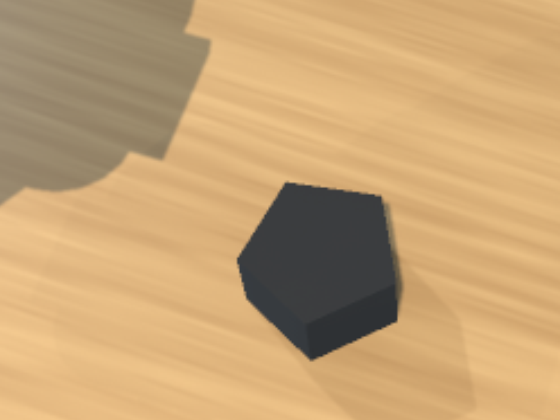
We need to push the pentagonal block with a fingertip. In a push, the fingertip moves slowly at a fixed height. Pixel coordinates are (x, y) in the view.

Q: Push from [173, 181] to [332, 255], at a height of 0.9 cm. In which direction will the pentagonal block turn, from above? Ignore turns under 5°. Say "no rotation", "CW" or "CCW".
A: CW
